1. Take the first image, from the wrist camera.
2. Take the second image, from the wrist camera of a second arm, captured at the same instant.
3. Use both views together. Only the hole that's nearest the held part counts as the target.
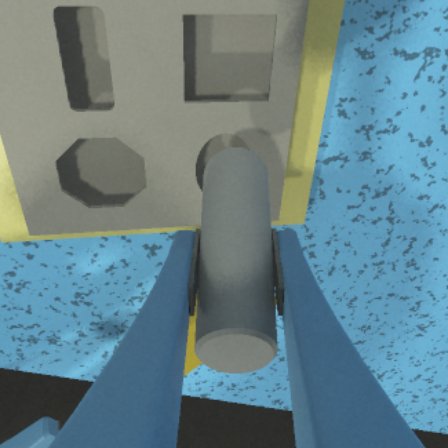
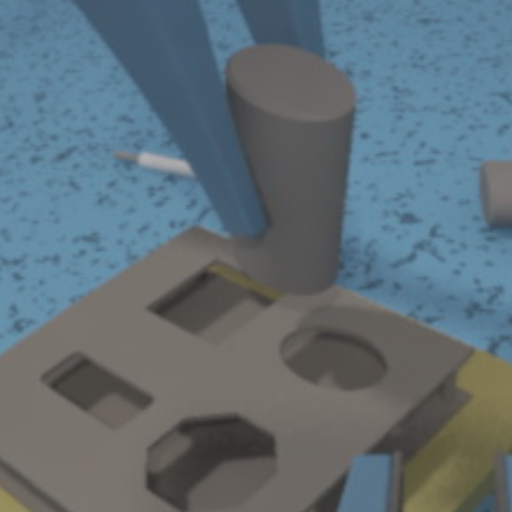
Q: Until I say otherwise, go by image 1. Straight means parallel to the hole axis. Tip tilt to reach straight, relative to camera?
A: 13° away from the camera.
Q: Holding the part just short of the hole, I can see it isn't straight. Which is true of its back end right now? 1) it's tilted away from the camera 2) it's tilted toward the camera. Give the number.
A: 1
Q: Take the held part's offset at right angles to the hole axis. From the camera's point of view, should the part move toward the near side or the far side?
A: Toward the far side.
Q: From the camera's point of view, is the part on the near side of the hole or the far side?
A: The near side.
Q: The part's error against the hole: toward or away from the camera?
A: Toward
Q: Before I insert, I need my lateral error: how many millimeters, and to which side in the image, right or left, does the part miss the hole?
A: 3.8 mm, right
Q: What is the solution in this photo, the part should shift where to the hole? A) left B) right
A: A
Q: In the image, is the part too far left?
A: No
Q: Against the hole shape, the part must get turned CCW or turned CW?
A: CW
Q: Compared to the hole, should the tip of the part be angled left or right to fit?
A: Left.
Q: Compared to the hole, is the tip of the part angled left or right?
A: Right.
